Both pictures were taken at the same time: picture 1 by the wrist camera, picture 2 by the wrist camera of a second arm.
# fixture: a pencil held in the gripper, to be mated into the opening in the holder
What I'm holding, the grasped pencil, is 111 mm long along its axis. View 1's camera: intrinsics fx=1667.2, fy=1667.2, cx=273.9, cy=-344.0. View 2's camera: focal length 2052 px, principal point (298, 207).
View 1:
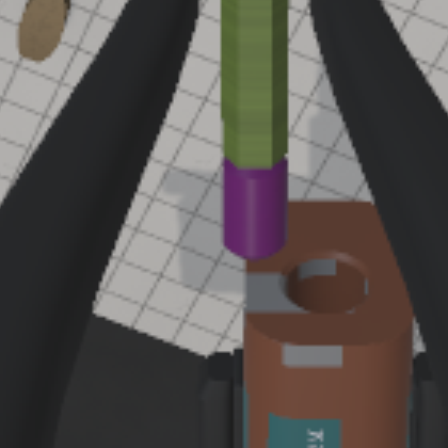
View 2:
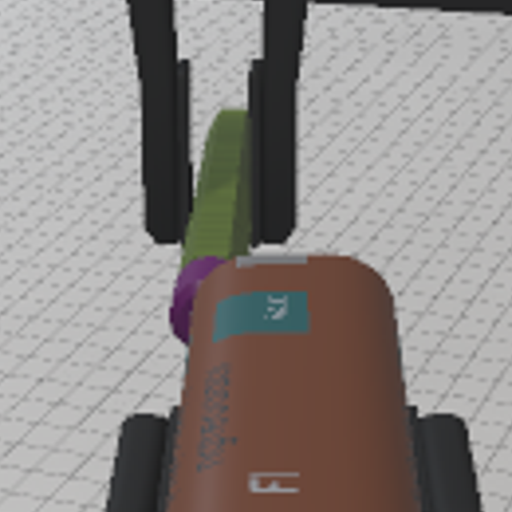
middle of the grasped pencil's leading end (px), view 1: (254, 247)
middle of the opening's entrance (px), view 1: (326, 281)
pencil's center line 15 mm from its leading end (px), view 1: (254, 119)
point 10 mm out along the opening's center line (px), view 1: (328, 204)
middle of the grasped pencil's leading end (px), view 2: (206, 319)
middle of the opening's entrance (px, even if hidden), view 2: (292, 357)
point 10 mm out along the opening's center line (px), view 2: (292, 317)
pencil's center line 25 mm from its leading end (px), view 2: (215, 255)
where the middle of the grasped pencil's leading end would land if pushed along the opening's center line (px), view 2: (204, 342)
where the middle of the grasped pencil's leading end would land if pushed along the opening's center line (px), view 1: (254, 290)

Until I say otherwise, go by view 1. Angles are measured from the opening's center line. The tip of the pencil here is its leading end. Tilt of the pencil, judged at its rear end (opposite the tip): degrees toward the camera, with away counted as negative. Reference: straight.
-6°

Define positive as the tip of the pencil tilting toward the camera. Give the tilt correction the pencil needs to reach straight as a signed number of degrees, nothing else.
-6

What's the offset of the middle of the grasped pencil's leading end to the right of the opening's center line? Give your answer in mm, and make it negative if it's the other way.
-7.9

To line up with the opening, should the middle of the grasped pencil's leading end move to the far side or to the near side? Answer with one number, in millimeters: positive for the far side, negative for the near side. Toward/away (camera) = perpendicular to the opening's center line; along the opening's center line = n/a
+1.7
